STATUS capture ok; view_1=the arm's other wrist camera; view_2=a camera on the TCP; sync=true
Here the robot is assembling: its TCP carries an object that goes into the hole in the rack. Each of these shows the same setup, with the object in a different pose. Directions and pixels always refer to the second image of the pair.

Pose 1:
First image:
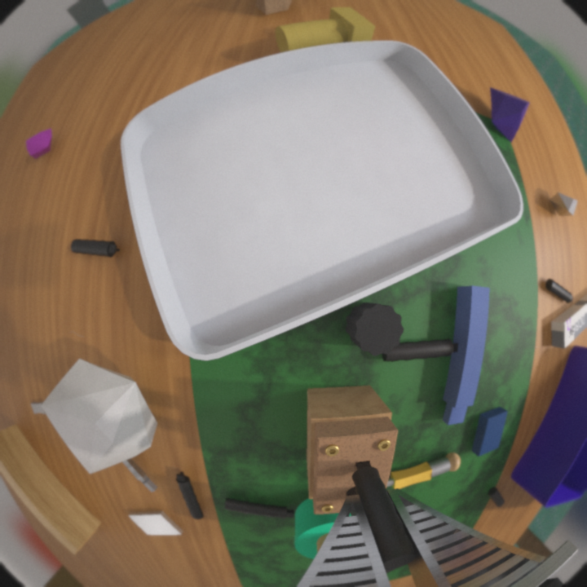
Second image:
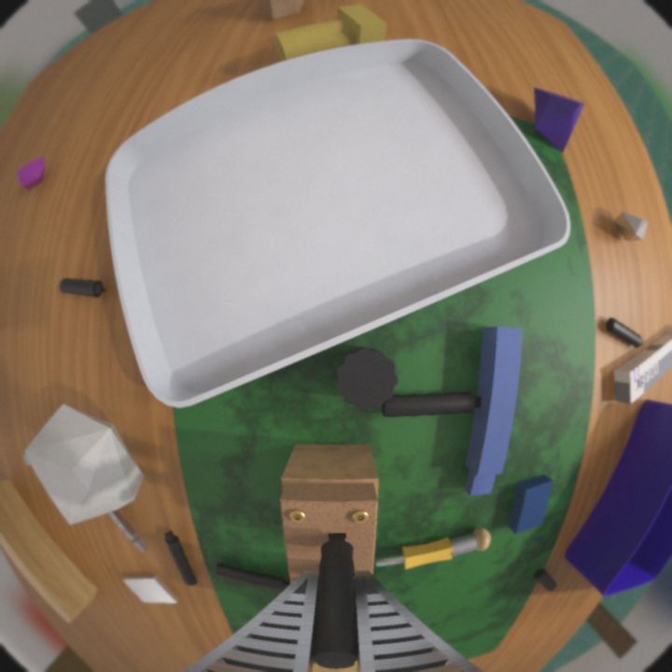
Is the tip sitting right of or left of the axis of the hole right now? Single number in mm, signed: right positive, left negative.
0
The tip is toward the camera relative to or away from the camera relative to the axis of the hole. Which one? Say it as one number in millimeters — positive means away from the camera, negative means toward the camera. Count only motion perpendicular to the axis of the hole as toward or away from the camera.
0
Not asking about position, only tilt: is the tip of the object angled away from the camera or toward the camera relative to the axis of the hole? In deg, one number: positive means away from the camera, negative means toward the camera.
0
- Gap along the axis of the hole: 0 mm

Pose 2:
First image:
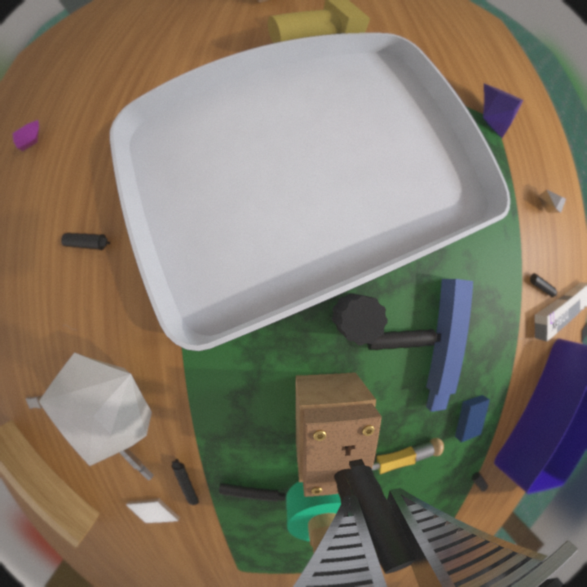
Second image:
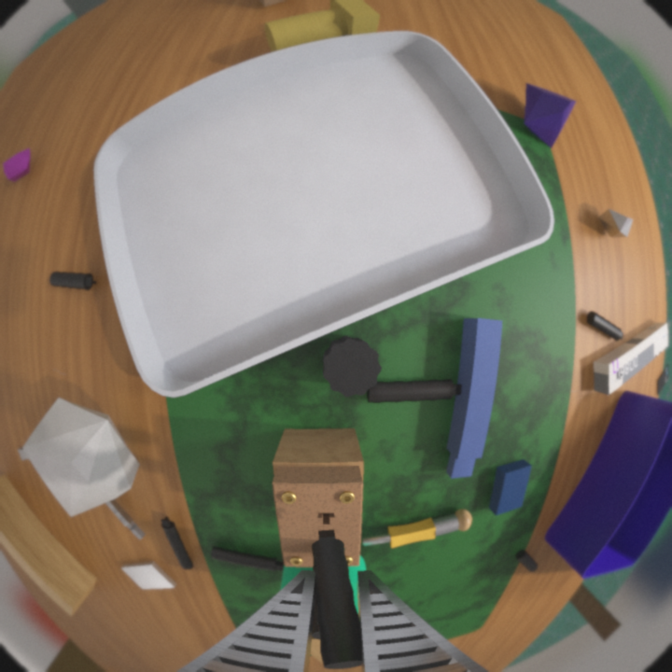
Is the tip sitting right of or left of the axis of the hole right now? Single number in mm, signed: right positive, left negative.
0
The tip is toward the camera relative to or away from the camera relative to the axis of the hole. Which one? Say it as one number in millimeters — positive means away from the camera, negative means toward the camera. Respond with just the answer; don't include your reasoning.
-1
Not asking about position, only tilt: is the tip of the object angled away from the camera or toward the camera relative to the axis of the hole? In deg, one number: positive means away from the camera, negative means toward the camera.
-6
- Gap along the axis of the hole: 10 mm

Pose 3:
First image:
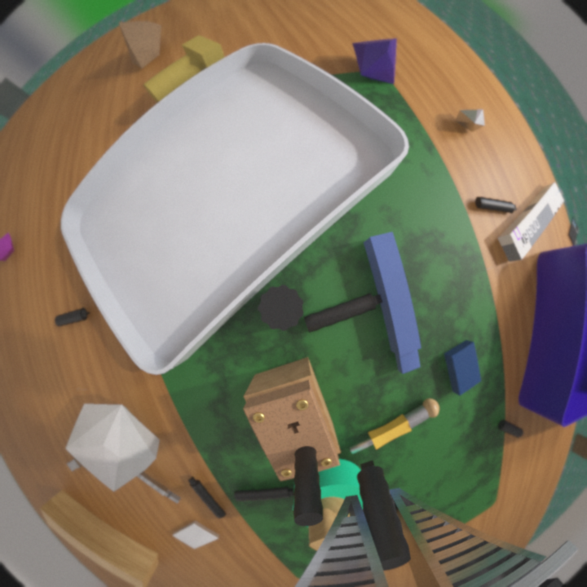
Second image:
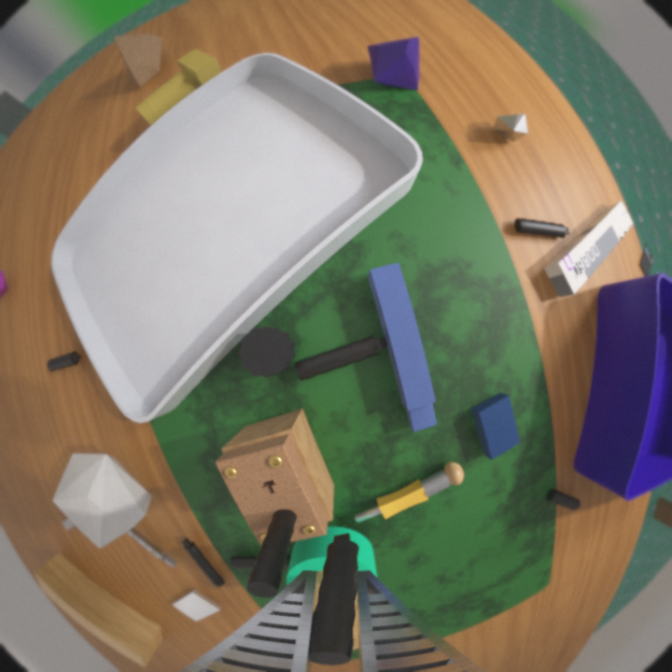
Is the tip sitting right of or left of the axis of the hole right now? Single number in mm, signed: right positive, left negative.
+30
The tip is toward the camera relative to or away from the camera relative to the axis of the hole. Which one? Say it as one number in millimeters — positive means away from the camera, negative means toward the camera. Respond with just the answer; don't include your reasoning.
+2
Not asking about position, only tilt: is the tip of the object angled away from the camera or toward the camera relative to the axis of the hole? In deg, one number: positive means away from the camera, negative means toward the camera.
-1
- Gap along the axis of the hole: 20 mm

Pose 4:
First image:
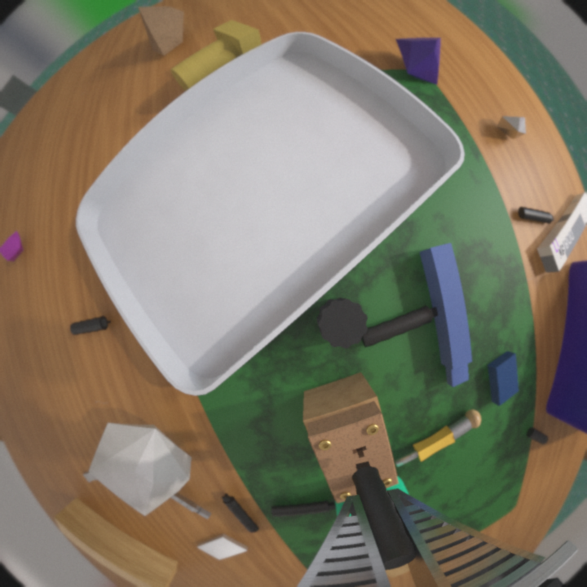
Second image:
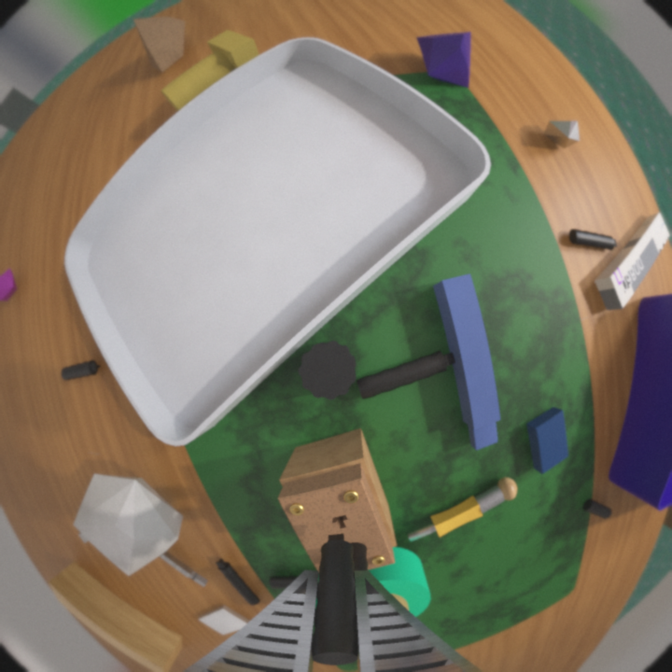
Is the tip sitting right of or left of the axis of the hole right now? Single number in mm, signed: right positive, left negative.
-1
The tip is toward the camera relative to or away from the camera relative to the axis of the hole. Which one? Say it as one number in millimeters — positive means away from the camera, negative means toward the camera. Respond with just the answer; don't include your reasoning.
+1
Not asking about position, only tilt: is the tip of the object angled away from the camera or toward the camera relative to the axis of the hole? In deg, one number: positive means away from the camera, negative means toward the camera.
+1
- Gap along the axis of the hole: 9 mm
